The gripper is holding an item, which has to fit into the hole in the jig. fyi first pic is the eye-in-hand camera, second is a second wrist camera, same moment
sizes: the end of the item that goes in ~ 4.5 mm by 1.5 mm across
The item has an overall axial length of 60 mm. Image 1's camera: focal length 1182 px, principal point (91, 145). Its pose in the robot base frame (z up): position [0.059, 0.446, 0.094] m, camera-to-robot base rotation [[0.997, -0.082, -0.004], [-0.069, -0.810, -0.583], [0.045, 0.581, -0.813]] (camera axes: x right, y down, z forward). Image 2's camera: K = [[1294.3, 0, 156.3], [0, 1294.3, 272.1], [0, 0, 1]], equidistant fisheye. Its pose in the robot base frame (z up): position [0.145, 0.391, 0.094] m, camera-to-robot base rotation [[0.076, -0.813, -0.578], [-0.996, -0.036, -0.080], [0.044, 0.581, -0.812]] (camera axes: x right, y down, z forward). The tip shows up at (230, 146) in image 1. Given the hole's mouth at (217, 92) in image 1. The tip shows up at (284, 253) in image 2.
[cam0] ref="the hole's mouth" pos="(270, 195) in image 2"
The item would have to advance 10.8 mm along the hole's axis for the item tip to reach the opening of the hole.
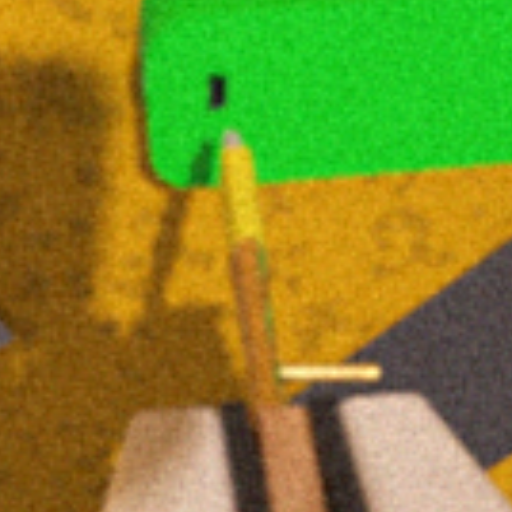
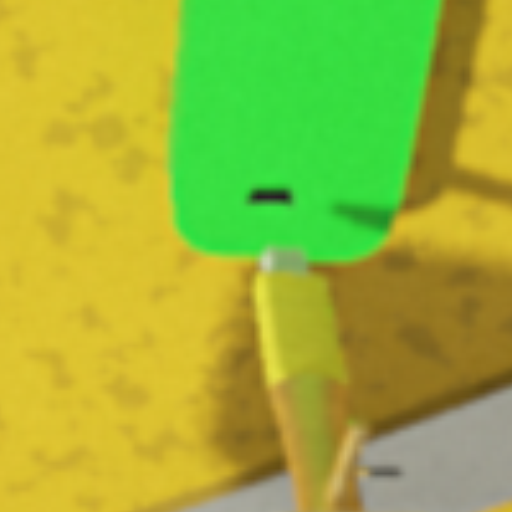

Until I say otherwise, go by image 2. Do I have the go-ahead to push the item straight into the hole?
Not yet. Tilt the item's rear end 3° closer to the camera, pivoting on its tip. Roll it 4° counterclockwise, as seen from its rear end. Then slide it straight in.
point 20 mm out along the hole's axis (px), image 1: (243, 196)
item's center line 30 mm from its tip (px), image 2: (325, 477)
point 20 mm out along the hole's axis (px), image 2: (295, 309)
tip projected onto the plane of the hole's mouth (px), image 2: (271, 196)
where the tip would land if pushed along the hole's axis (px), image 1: (217, 92)
